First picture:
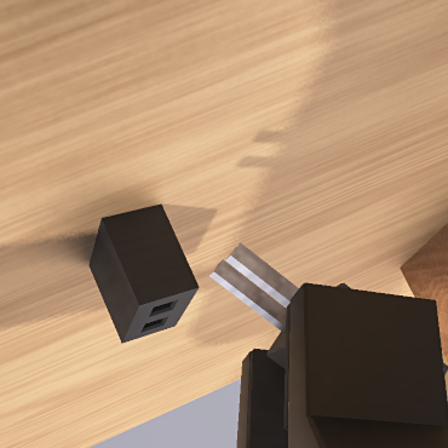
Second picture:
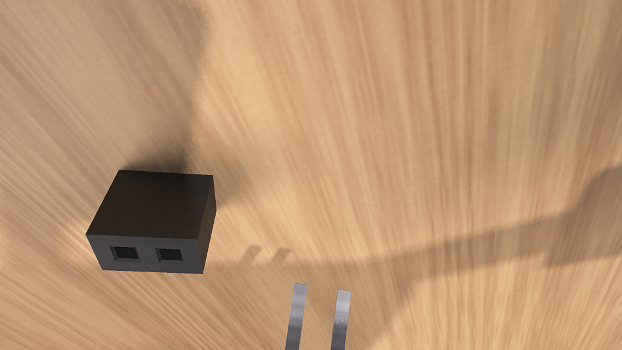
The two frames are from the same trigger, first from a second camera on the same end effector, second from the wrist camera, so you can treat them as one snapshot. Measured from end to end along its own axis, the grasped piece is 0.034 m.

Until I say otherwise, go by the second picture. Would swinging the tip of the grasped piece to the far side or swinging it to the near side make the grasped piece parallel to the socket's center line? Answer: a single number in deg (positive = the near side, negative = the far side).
-35
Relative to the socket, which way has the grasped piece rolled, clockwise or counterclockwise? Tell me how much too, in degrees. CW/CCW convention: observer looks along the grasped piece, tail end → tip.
counterclockwise, 5°
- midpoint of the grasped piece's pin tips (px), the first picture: (224, 259)
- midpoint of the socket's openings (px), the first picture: (159, 316)
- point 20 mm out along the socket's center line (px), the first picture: (203, 418)
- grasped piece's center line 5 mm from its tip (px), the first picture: (252, 281)
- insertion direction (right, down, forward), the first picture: [-0.42, -0.89, 0.18]
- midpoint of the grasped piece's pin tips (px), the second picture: (322, 287)
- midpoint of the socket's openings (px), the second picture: (147, 255)
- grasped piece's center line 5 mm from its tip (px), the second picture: (319, 315)
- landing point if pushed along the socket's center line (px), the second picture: (321, 265)
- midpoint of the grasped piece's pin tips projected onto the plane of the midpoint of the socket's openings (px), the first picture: (210, 231)
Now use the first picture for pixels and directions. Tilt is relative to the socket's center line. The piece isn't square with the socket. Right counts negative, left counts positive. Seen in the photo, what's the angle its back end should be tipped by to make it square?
29°
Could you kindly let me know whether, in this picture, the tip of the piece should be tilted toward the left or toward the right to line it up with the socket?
The tip should be tilted toward the right.
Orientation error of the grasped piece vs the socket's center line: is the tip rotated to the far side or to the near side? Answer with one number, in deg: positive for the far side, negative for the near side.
-20
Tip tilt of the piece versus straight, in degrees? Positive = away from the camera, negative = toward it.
-20°
